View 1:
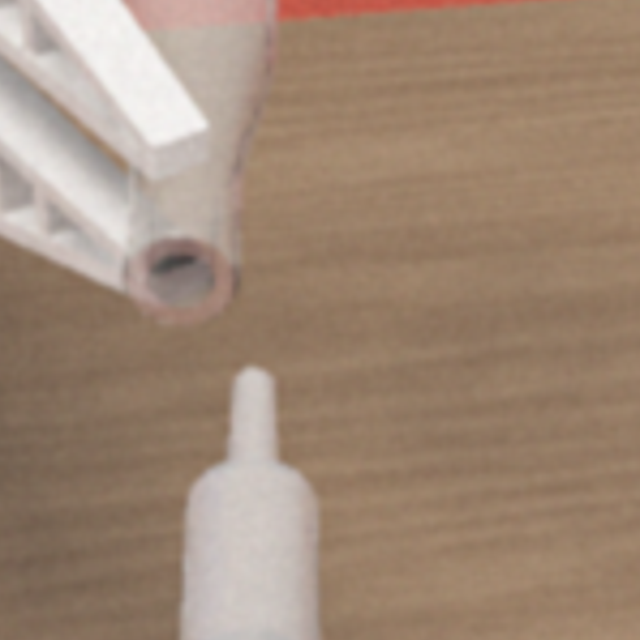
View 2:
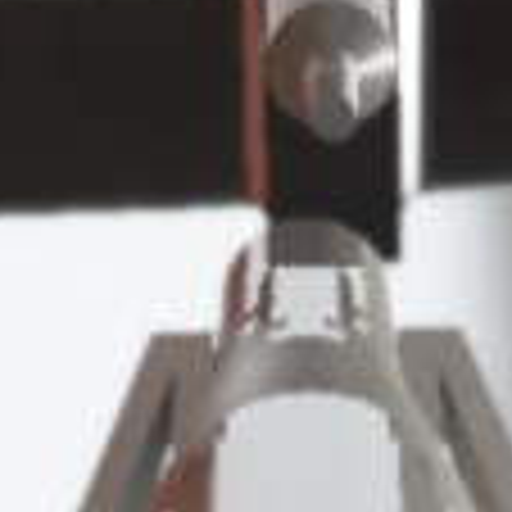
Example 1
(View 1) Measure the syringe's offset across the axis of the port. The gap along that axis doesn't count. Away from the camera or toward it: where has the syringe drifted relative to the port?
Toward it
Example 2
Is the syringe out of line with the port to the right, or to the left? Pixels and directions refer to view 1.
right
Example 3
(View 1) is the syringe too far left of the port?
no
